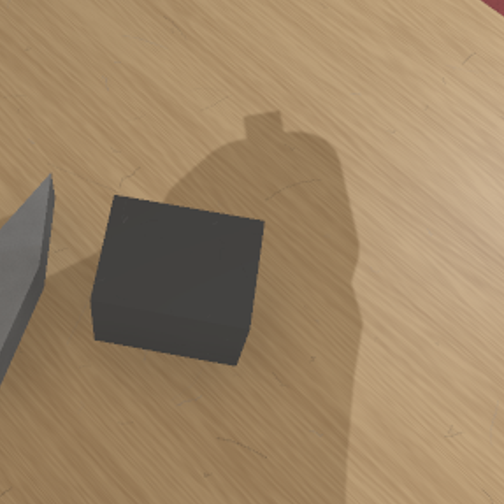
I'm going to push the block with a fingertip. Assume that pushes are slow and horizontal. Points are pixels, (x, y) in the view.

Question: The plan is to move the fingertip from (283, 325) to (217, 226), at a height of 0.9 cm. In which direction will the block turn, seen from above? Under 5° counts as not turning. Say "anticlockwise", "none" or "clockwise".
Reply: anticlockwise
